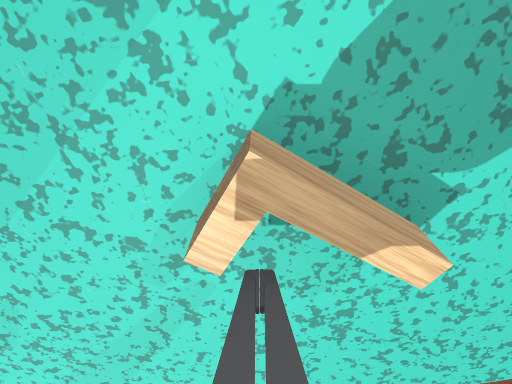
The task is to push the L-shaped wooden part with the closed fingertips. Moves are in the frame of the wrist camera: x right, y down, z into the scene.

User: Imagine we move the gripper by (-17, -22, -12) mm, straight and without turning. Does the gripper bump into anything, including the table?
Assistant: Yes
